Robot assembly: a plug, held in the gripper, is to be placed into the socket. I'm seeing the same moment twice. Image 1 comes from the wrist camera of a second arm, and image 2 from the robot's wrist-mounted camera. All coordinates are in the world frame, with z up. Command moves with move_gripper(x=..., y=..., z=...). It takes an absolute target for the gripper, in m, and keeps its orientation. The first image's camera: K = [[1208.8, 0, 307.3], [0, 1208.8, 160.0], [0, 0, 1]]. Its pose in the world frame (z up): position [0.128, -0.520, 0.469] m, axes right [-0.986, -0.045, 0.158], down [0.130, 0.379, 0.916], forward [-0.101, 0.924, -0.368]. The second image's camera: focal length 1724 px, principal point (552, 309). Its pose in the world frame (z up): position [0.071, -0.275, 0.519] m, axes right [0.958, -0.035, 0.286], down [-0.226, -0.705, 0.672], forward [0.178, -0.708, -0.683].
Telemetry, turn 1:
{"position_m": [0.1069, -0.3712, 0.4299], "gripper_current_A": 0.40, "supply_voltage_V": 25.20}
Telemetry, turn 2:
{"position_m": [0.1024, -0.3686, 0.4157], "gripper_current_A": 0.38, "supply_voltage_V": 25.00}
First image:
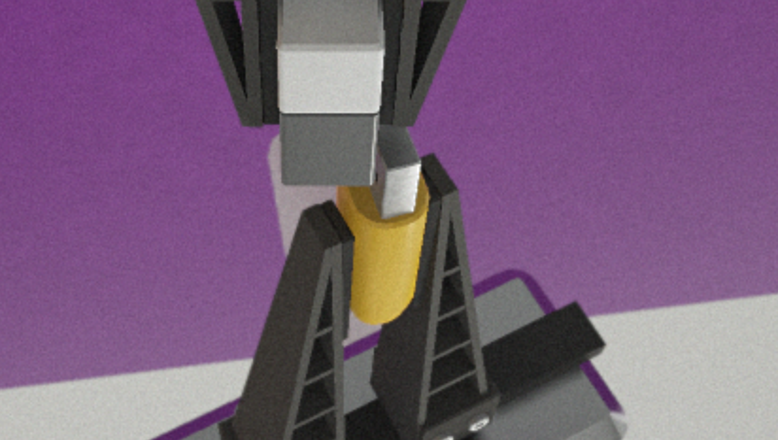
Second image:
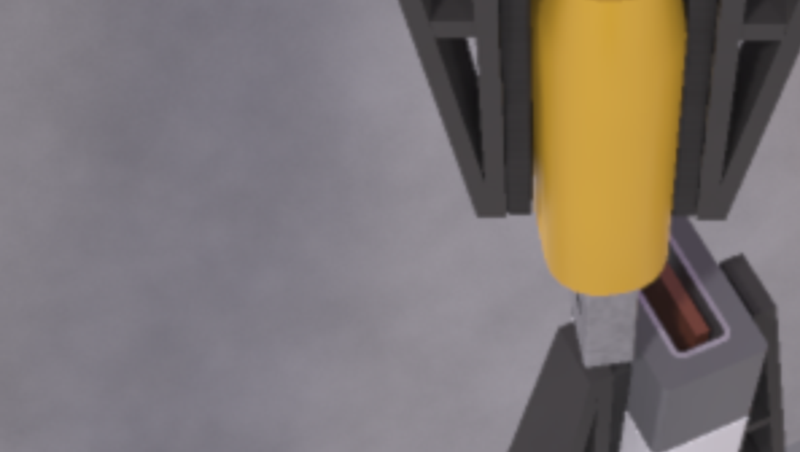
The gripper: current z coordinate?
0.4157 m
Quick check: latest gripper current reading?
0.38 A
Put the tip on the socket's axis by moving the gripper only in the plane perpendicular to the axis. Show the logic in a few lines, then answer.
Now at [0.1024, -0.3686, 0.4157]
Move by [0.0074, 0.0002, -0.0008]
x: 0.1024 + 0.0074 = 0.1098
y: -0.3686 + 0.0002 = -0.3684
z: 0.4157 - 0.0008 = 0.4149
Answer: move_gripper(x=0.1098, y=-0.3684, z=0.4149)
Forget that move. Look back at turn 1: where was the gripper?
[0.1069, -0.3712, 0.4299]
